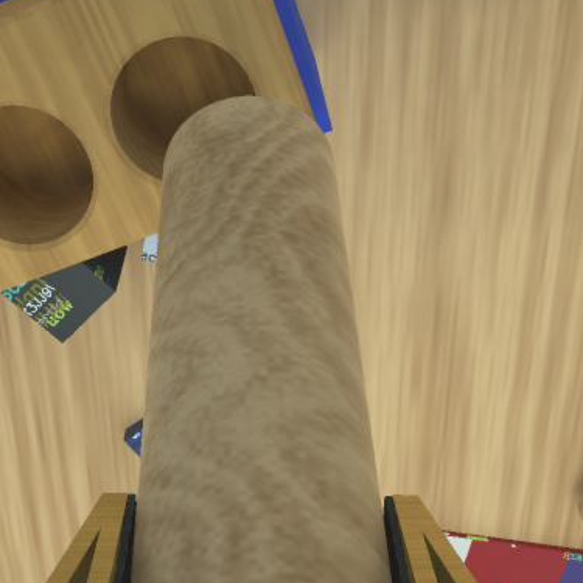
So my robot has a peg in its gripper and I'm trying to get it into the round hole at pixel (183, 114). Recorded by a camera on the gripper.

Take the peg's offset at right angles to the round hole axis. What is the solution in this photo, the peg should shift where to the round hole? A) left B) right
A

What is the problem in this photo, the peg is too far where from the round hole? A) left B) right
B

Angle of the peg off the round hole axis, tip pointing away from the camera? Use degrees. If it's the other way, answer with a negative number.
-14

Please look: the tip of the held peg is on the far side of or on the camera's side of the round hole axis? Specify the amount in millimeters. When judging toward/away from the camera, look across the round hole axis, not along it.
1.5 mm to the camera's side

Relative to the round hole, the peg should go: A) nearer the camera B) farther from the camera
B

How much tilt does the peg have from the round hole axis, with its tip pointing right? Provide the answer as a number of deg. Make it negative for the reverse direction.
-2

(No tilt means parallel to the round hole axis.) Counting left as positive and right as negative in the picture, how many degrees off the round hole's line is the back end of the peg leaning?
-2°
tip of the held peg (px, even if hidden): [249, 169]
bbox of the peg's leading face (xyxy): [174, 100, 323, 232]
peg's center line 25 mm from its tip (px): [251, 255]
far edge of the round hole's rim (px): [178, 186]
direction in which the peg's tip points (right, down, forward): [-0.01, -0.71, 0.71]
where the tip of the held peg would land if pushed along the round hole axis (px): [248, 114]
